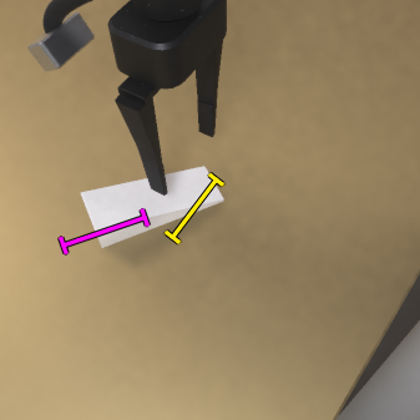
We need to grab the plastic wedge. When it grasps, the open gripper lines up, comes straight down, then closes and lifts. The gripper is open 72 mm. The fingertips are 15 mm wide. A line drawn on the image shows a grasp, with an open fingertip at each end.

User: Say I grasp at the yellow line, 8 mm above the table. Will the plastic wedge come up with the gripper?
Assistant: No.
